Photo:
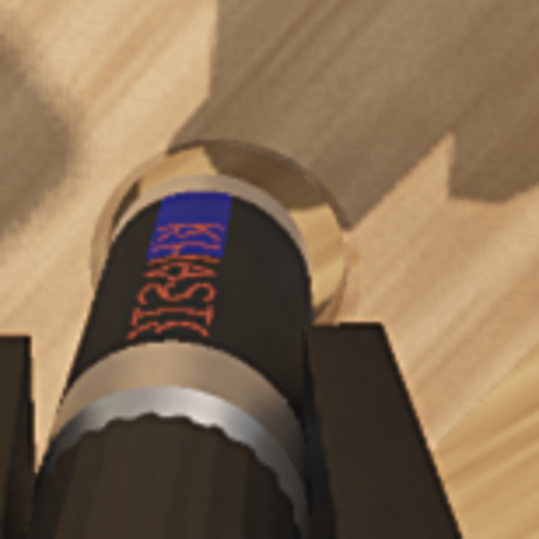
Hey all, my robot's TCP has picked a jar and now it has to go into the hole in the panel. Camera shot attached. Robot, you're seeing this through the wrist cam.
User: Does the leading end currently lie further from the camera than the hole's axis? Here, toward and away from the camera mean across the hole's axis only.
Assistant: No

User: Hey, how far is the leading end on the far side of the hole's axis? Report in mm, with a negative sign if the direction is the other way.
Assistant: -4.5

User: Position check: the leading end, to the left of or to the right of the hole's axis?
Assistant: Left

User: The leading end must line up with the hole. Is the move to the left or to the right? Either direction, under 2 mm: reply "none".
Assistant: none

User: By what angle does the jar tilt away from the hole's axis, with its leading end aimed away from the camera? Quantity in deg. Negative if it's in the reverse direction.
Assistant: 0

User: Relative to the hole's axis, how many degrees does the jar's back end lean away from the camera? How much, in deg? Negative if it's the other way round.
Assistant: 0

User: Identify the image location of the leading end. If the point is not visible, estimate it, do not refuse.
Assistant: [211, 260]

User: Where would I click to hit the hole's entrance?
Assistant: [224, 271]

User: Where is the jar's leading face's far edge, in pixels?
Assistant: [200, 335]

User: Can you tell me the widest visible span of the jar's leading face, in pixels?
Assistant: 164 px

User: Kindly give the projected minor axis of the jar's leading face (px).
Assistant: 151 px

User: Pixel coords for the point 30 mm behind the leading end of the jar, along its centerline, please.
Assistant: [174, 489]

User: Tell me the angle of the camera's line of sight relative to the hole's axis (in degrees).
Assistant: 32°

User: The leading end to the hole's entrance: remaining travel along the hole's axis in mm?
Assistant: 5.7 mm

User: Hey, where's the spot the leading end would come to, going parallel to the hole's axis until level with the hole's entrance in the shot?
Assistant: [216, 229]

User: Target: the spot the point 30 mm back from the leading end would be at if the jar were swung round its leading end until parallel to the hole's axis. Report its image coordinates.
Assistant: [174, 486]

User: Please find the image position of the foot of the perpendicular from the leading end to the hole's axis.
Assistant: [219, 303]
